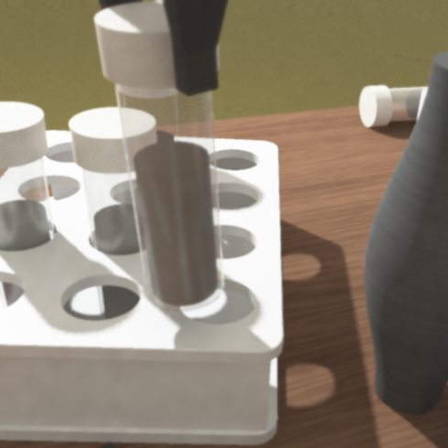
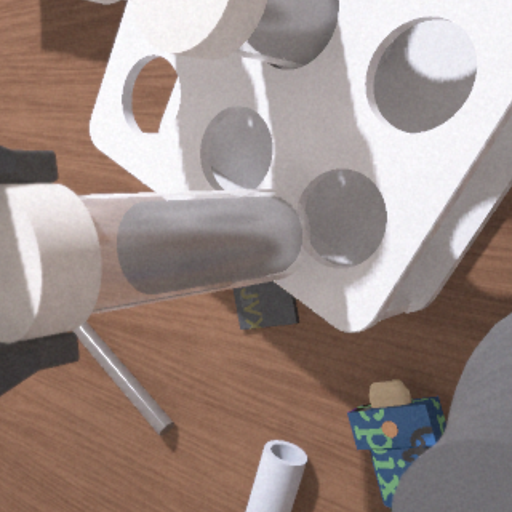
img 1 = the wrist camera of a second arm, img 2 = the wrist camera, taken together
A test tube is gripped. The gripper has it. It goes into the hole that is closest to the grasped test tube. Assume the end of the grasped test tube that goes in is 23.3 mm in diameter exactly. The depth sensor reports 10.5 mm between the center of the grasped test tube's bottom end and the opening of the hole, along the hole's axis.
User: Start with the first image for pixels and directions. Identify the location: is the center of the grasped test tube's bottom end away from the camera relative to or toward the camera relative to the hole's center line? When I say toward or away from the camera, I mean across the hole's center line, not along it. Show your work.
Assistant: The first image: tip at (185, 289), hole at (217, 300)
The second image: tip at (274, 234), hole at (338, 219)
Let g be the gap along the axis, d the offset away from the first image's camera, and s the offset to the right in the first image
s ≈ -9.9 mm
In the first image it looks 3.2 mm out along the axis: 0.8 g + 0.6 d + 0.02 s = 3.2
In the second image it looks 2.3 mm across the axis (down is positive): -0.87 d + 0.5 s = 2.3
Solving: g = 10.5 mm, d = -8.3 mm
So: toward
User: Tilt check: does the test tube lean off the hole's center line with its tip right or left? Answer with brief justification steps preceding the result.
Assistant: Tip at (185, 289)
50 mm back along its center line: (169, 137)
If it were straight, that would be at (180, 135)
The difference has a component of 11.3 px left
At about 3.88 px/mm, that's 11.3 / 3.88 = 2.9 mm
Its rear end leans asin(2.9 / 50) = 3° that way, so its tip points right
So: right
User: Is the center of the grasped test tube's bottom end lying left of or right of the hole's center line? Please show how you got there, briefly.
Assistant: Tip at (185, 289), hole at (217, 300)
Gap along the axis ≈ 10.5 mm
Pushed straight in, it lands at (186, 317)
Its miss has a component of 31.2 px left
Scale that way ≈ 3.15 px/mm
Offset = 31.2 / 3.15 = 9.9 mm
So: left
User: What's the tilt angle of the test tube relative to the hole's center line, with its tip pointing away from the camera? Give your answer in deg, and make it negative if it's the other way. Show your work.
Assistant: If it were straight, the test tube would be seen about 54° from end-on
It's seen about 53° from end-on
Its rear end leans 54 - 53 = 1° toward the camera, so its tip points away from the camera
So: 1
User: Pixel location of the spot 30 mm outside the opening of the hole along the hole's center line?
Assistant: (217, 220)
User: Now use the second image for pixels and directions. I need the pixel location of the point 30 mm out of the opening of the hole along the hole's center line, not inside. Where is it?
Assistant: (273, 225)
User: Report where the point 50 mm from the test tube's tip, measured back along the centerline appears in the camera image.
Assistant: (127, 250)
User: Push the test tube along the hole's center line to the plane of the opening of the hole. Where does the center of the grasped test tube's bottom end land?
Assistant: (295, 232)
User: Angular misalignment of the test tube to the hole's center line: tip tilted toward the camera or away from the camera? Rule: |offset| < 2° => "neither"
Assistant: toward
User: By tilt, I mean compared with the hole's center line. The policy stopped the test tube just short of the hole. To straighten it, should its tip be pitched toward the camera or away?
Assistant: Its tip should be pitched away from the camera.
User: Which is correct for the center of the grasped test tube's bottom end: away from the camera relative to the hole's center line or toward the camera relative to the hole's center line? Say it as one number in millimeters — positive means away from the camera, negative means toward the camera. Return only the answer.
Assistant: 12.8
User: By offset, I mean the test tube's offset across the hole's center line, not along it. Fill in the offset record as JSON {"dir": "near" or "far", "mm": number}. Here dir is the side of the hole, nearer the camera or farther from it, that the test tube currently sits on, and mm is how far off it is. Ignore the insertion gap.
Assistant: {"dir": "far", "mm": 12.8}
